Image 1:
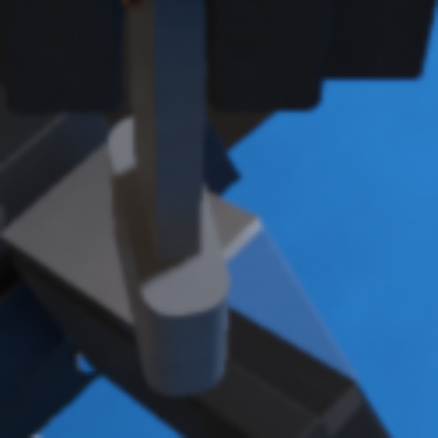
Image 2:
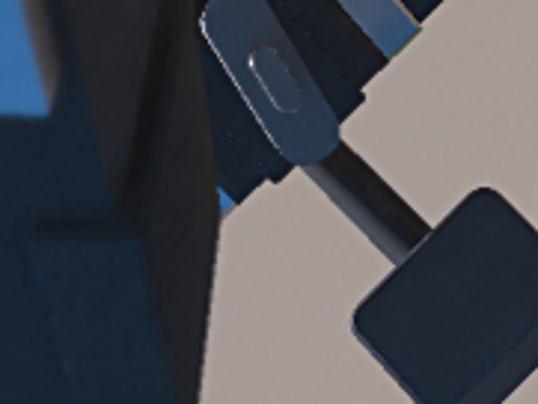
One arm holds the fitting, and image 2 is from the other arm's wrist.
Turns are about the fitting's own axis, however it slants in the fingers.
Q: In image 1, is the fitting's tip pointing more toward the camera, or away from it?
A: Away

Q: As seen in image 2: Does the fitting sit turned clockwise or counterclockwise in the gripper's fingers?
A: Clockwise
